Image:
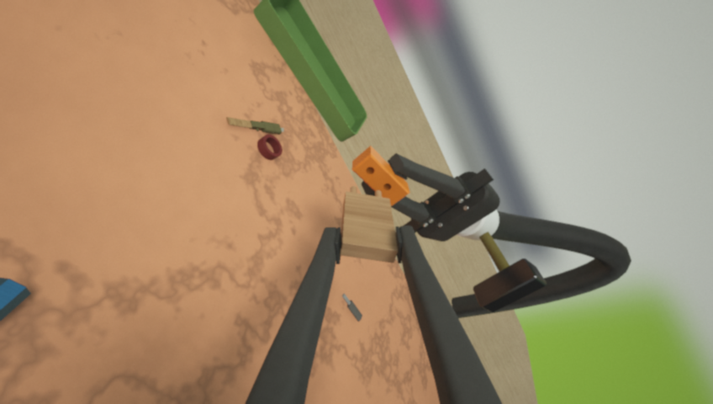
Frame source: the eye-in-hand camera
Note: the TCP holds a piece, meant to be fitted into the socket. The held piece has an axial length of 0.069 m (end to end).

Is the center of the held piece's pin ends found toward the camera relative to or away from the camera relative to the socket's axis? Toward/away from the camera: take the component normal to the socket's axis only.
Away
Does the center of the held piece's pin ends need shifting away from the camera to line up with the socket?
No
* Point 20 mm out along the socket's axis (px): (380,193)
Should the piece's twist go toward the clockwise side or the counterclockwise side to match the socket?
clockwise
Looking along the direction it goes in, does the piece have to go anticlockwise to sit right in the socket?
No
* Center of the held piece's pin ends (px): (365,190)
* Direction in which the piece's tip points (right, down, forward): [0.00, -0.55, 0.83]
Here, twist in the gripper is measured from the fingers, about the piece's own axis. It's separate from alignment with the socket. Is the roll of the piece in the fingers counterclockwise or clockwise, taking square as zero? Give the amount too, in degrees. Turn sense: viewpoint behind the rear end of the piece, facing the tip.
Clockwise, 13°
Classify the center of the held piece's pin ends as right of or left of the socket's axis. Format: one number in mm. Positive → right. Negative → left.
-10.5
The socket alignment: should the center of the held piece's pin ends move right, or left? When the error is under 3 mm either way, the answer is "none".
Right
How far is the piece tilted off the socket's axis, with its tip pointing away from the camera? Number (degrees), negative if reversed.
+1
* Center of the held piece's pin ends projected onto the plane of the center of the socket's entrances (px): (365,189)
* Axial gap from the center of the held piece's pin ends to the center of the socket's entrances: 1.5 mm
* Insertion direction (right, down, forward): [0.01, -0.56, 0.83]
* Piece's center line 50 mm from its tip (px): (367,232)
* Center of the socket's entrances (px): (378,178)
